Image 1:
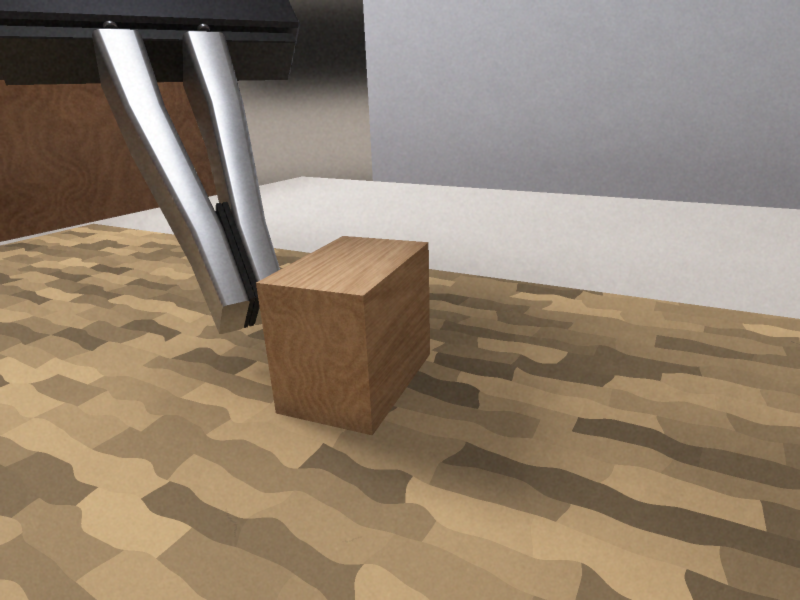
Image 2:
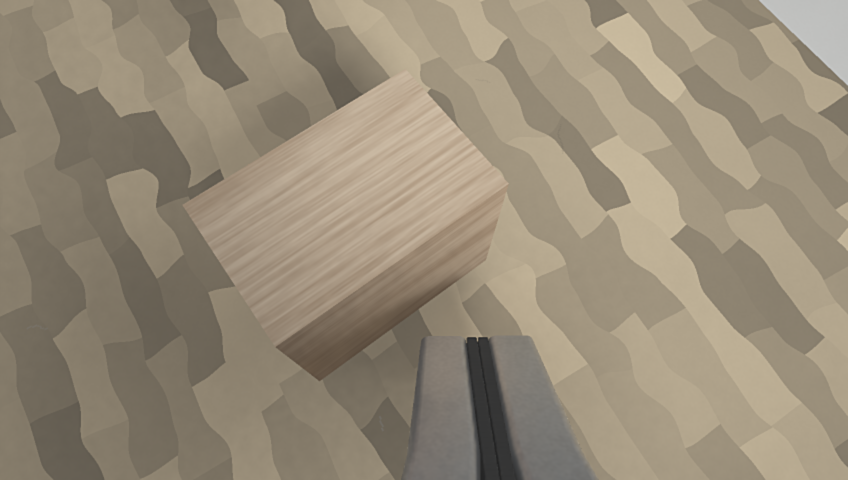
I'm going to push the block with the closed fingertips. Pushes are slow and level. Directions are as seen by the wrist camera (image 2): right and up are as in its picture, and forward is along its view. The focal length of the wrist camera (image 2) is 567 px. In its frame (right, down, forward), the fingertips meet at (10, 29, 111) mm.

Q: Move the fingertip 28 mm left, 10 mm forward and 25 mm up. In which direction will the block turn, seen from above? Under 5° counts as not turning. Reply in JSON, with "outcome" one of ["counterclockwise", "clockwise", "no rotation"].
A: {"outcome": "clockwise"}
